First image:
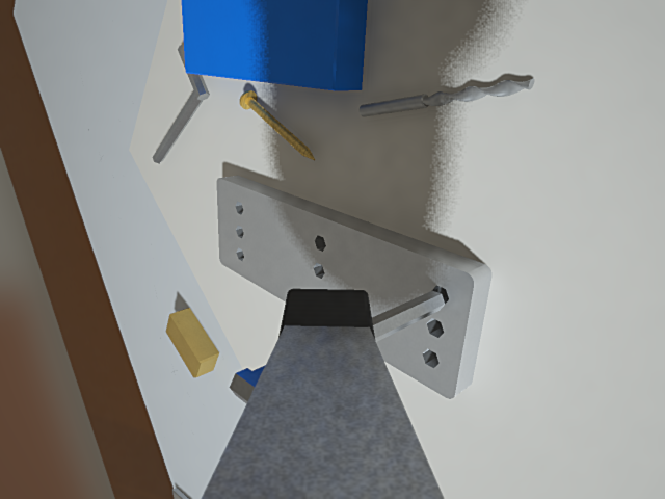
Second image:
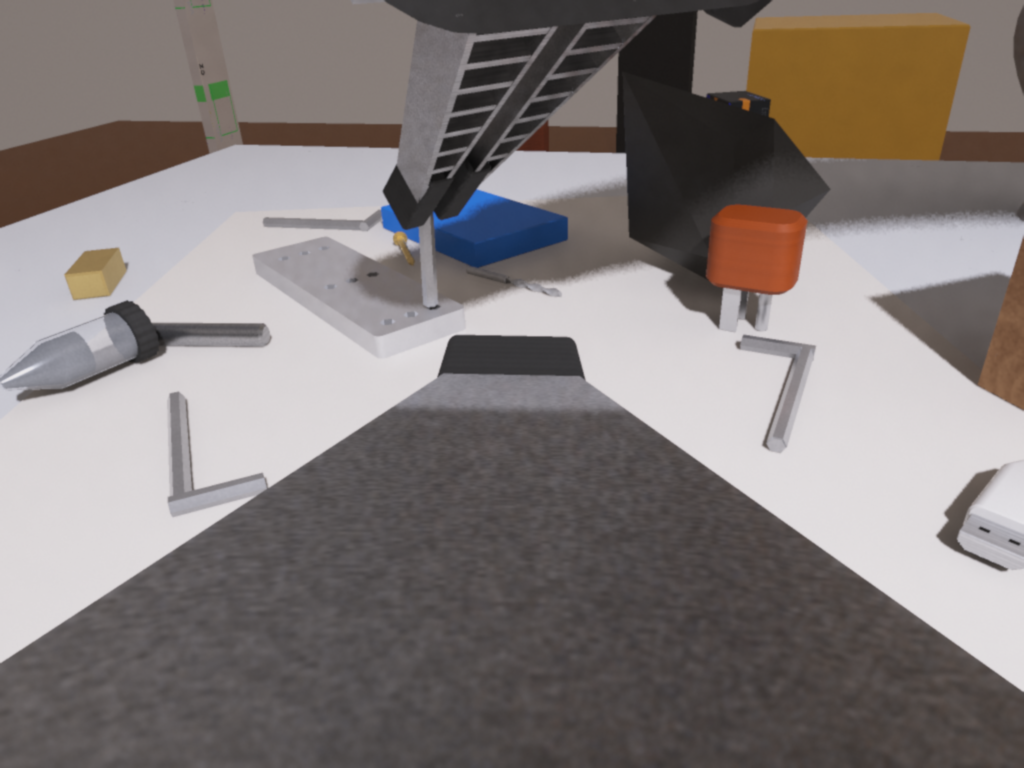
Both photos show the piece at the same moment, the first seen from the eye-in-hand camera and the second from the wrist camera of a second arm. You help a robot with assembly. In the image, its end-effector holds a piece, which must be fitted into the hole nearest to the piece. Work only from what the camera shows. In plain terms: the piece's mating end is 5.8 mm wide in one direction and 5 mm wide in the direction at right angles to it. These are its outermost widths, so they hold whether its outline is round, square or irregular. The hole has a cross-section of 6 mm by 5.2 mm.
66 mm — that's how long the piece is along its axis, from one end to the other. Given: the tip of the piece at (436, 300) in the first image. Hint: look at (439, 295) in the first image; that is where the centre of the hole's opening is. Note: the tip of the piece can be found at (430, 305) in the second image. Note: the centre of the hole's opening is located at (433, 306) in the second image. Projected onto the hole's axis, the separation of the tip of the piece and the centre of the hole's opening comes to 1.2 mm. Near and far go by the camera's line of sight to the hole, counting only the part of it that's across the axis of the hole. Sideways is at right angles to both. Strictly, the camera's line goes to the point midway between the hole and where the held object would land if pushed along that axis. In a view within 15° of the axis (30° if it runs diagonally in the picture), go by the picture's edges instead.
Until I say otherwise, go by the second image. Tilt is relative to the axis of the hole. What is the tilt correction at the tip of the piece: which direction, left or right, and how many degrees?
Right, 3°
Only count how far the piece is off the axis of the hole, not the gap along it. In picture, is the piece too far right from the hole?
No
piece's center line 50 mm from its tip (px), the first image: (302, 363)
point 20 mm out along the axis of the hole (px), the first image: (393, 318)
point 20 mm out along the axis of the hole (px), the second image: (428, 258)
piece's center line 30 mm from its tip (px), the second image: (426, 230)
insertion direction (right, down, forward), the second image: [0.04, 0.87, 0.49]
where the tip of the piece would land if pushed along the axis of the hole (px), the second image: (430, 307)
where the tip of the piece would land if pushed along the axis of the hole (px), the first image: (439, 299)
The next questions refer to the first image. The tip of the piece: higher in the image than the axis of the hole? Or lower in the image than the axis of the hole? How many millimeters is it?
lower, 0.8 mm
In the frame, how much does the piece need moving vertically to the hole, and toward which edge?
0.8 mm, toward the top edge
